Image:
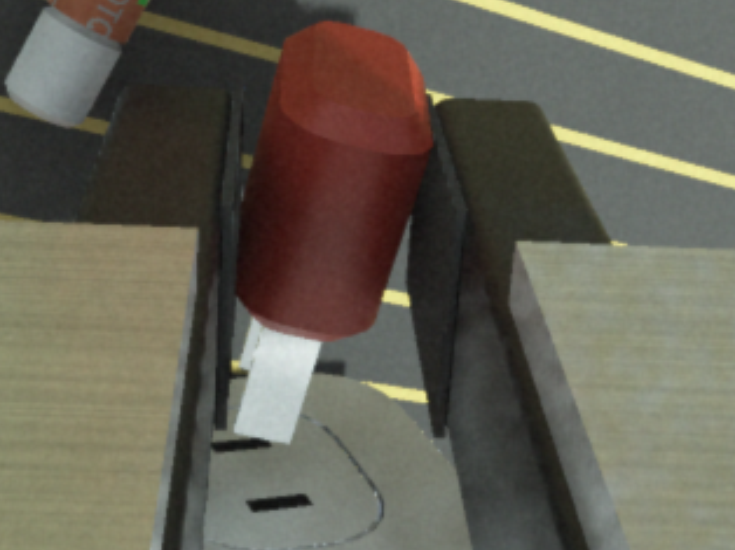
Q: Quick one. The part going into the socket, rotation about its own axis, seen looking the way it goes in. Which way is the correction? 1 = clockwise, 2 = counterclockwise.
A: 2
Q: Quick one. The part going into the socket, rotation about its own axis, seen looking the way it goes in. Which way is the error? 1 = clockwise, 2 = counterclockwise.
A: 1
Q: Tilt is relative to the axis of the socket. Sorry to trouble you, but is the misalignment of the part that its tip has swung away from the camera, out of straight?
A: Yes
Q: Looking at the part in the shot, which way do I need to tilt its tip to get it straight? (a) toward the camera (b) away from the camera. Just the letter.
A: a
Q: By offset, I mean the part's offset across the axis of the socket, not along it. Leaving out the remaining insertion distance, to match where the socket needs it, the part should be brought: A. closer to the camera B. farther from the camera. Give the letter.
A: A
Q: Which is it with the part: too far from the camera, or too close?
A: Too far from the camera, 1.1 mm.
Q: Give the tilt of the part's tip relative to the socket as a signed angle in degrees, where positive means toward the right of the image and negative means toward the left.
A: -8°
